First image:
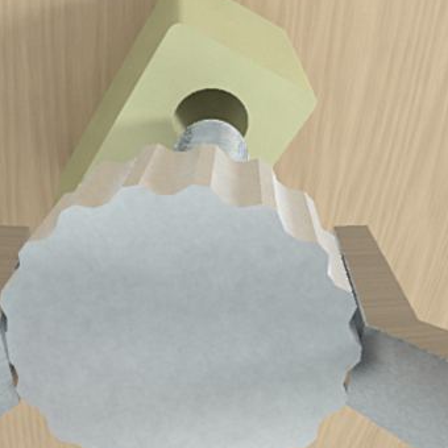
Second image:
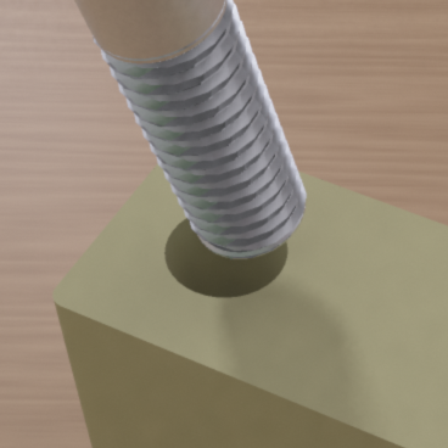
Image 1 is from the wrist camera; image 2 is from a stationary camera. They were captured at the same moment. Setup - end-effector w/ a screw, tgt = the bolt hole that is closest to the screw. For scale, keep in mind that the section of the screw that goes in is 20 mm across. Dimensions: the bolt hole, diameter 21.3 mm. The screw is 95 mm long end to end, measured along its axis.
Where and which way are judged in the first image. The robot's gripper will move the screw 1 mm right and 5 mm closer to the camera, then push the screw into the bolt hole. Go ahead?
No. Tilt the screw's rear end 4.0 degrees right and 14.3 degrees farther from the camera, pivoting on its tip. Then make that move, and push it straight in.
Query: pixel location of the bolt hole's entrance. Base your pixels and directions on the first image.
(210, 122)
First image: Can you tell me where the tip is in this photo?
(211, 153)
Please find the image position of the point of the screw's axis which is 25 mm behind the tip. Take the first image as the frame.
(206, 183)
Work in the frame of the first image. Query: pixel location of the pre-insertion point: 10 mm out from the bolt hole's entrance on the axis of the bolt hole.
(212, 140)
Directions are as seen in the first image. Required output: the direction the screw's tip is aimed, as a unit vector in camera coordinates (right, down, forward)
[0.09, -0.21, 0.97]
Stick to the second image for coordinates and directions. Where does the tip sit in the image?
(251, 213)
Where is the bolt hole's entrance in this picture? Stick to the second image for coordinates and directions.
(226, 250)
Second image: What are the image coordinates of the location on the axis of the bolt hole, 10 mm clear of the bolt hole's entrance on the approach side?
(223, 209)
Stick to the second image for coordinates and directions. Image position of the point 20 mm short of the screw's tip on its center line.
(215, 133)
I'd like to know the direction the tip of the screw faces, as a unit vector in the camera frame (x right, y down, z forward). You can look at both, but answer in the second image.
[0.20, 0.45, 0.87]
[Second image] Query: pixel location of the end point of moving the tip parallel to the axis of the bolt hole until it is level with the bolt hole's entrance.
(253, 250)
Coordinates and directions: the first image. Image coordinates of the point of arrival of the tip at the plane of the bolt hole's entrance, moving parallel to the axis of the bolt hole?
(209, 137)
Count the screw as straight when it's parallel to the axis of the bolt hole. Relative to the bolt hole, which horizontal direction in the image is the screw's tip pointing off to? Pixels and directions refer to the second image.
Right
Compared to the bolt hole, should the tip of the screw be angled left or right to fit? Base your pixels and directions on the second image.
Left.
